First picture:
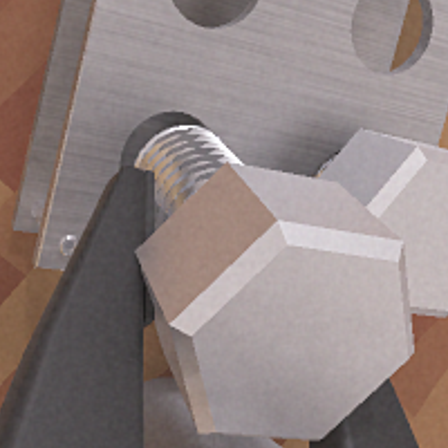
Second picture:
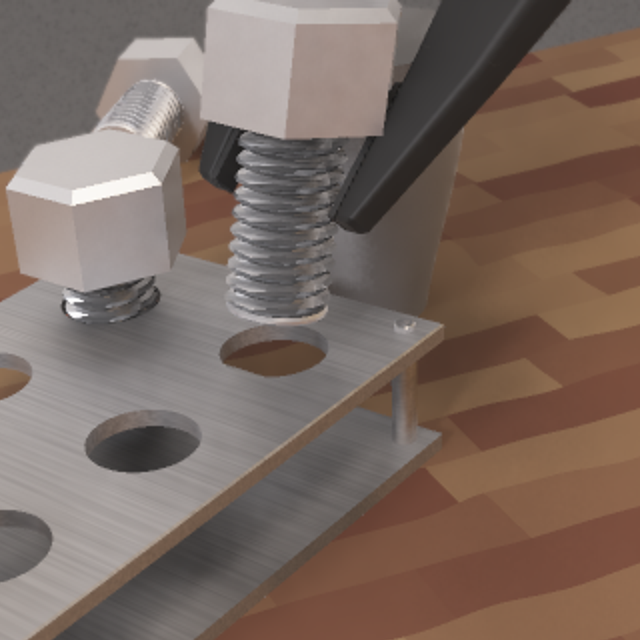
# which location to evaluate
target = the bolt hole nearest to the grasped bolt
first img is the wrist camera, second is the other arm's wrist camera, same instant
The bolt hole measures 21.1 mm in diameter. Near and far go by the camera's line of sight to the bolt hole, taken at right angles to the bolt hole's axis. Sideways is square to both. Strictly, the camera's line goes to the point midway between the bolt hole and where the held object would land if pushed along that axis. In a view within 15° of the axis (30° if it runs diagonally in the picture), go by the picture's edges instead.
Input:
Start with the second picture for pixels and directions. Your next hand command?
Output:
Tilt the grasped bolt's rear end 9 degrees left and 7 degrees closer to the camera, pivoting on its tip. Move the grasped bolt 0.001 m left and 0.001 m farther from the camera. Then slide it straight in.
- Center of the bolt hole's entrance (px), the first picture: (170, 163)
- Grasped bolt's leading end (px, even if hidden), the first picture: (181, 172)
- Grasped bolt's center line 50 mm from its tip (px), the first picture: (288, 323)
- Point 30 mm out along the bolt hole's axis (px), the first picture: (235, 202)
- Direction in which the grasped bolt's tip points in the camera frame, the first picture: [-0.26, -0.37, 0.89]
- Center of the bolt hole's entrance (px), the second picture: (273, 349)
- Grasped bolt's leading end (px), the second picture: (276, 309)
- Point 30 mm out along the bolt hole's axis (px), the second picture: (264, 201)
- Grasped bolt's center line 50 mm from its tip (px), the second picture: (304, 28)
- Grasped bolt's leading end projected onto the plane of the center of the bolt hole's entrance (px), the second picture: (278, 351)
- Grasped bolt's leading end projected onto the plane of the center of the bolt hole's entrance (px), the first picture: (164, 161)
